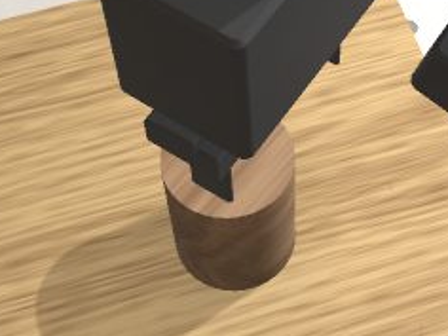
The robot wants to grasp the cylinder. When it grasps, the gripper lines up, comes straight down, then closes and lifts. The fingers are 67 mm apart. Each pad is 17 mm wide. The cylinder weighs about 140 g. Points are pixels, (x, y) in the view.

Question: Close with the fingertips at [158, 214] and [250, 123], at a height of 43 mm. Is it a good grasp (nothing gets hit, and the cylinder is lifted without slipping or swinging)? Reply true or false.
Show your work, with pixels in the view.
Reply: Way in: clear.
The fingers overlap it by 36 mm from their tips.
Width at the pads: 56 mm
Once gripped, the pads press on it about 15° from head-on.
Weight: about 140 g
Center of mass: [231, 198], 21 mm horizontally from the middle of where it's gripped
The pads can hold that.
Answer: true
